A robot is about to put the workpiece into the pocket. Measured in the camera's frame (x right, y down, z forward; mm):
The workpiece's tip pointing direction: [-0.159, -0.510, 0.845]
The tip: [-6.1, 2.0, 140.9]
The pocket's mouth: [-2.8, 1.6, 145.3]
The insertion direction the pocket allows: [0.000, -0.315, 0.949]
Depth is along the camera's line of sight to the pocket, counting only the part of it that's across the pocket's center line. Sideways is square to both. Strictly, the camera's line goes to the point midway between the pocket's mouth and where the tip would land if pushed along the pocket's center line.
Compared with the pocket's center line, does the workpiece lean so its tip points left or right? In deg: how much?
left, 10°
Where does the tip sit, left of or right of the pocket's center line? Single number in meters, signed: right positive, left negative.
-0.0033
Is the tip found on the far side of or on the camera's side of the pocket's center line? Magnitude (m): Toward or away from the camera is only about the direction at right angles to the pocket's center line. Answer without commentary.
camera's side, 0.0007 m
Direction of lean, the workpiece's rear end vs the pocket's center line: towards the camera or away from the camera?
away
